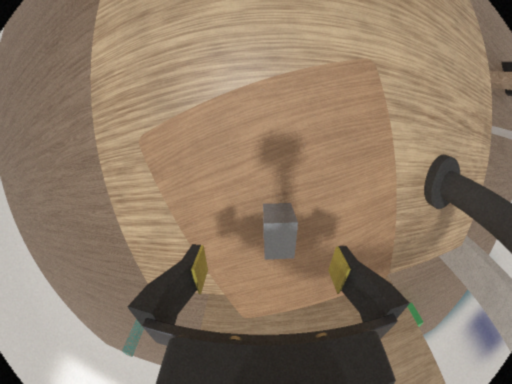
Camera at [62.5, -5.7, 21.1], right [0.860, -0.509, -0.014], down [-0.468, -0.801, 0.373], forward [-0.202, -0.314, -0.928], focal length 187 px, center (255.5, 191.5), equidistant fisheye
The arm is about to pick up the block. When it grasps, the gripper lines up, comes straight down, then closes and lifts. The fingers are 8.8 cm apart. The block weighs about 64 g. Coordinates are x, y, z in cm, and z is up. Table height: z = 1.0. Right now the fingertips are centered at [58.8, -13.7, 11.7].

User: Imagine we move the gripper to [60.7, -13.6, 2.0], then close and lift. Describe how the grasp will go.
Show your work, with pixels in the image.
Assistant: Open fingertips: [241, 191] and [318, 193]
Their height above the table: 1.0 cm
Way in: clear.
Between the pads: nothing. They close 0.5 cm to the side of it.
Answer: The fingers miss it, and close on air.

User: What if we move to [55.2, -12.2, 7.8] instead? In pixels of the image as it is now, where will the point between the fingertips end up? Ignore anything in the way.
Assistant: [223, 234]

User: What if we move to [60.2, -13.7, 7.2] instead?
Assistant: [282, 218]

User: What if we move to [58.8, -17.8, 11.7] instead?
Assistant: [294, 291]

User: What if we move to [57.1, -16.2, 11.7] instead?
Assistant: [266, 288]

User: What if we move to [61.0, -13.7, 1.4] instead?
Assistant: [282, 190]

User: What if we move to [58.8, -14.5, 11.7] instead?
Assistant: [275, 267]

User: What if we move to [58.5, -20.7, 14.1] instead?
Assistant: [308, 330]

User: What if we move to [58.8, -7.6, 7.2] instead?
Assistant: [228, 166]
